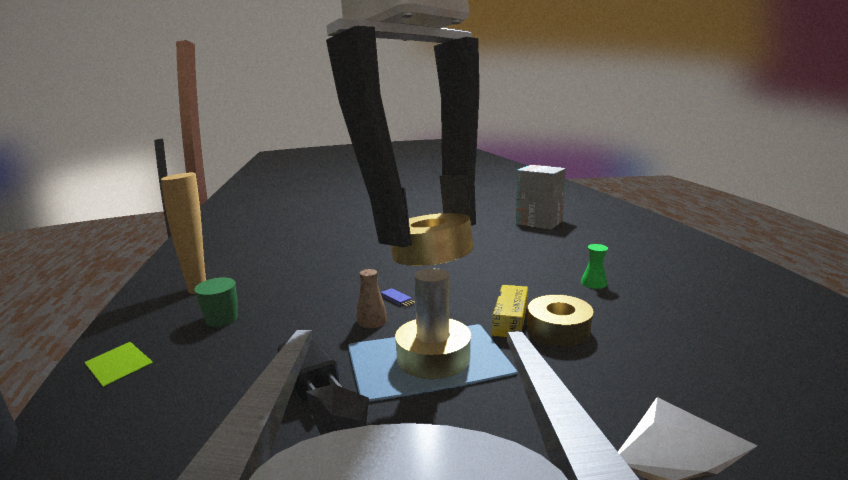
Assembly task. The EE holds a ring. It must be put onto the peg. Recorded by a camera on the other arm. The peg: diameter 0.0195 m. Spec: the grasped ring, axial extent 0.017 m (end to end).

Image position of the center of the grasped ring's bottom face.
(433, 252)
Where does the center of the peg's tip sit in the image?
(431, 274)
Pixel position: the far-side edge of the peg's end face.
(431, 268)
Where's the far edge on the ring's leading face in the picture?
(433, 242)
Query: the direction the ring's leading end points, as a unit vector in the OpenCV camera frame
[0.14, 0.96, 0.25]
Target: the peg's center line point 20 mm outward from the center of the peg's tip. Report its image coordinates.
(431, 240)
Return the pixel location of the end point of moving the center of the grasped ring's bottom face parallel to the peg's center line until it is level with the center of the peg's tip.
(433, 274)
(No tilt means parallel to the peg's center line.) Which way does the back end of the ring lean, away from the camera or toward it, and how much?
Away from the camera, 4 degrees.
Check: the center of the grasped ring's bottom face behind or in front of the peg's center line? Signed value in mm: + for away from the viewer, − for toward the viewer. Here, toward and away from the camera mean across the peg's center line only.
0.5
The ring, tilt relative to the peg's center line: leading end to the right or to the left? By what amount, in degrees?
Right, 7°
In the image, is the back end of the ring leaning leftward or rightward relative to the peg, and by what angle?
Leftward, 7°
